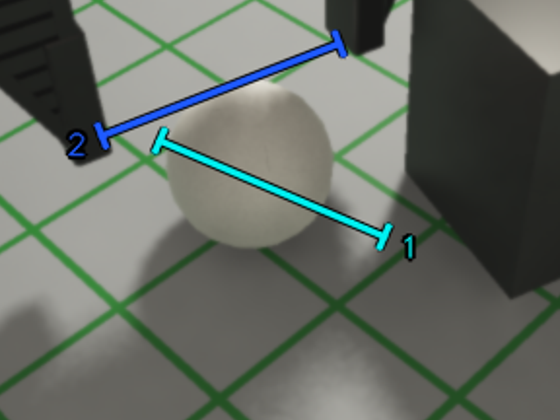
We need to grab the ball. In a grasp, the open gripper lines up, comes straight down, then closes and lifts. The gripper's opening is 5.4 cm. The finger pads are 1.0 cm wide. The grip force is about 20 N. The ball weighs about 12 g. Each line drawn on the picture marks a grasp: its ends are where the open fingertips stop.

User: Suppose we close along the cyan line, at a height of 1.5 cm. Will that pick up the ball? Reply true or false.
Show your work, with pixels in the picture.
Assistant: Open fingertips: [159, 140] and [384, 236]
Way in: clear.
The fingers overlap it by 1.8 cm from their tips.
Width at the pads: 3.3 cm
Once gripped, the pads press on it head-on.
Weight: about 12 g
Center of mass: [250, 164], 0.2 cm horizontally from the middle of where it's gripped
The pads can hold that.
Answer: true
